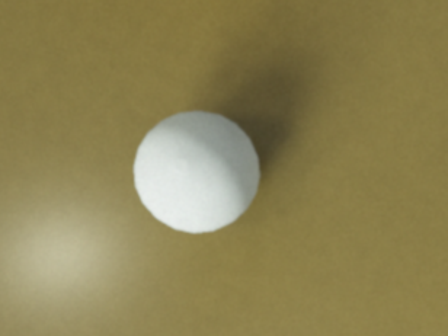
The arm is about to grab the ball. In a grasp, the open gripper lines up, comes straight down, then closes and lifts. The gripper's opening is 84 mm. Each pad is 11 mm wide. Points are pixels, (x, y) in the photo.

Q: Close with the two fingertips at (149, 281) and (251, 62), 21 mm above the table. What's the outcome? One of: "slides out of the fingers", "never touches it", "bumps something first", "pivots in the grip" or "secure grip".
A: secure grip
